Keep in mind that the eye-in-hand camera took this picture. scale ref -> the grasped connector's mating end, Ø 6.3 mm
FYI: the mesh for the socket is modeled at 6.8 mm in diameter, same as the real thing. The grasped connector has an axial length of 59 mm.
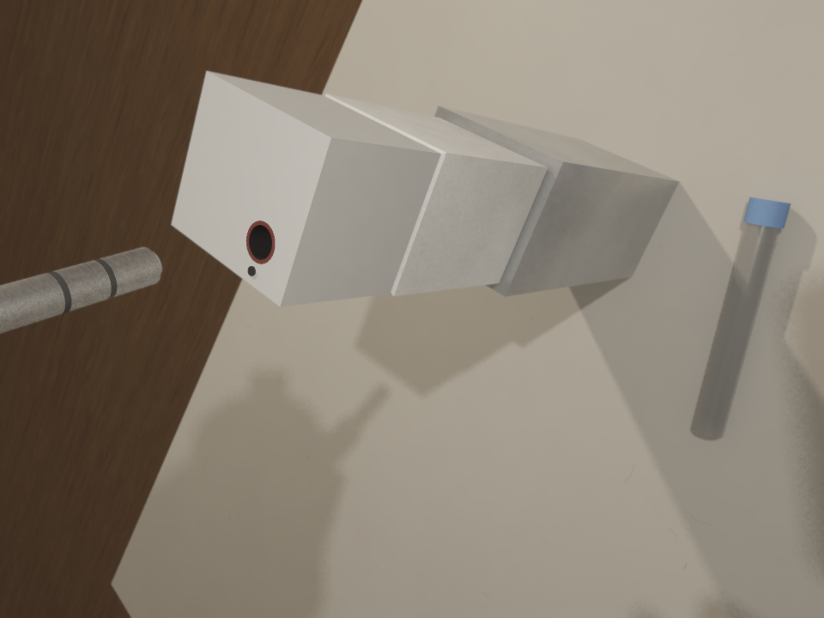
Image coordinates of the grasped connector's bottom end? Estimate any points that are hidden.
(153, 264)
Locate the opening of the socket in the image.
(260, 242)
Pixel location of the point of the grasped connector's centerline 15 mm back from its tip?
(68, 289)
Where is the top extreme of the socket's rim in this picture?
(259, 224)
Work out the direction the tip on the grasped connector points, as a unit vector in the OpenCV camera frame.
[0.57, -0.30, 0.76]
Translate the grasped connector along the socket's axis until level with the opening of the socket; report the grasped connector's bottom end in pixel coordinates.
(261, 259)
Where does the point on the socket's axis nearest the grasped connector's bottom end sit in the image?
(151, 244)
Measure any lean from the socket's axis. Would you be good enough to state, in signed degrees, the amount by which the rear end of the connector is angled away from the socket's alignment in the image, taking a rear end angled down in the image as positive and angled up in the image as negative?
+12.2°
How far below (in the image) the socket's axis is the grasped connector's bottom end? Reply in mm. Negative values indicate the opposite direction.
+3.2
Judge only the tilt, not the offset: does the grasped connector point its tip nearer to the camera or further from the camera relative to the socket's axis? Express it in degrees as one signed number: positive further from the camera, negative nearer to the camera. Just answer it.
+0.9
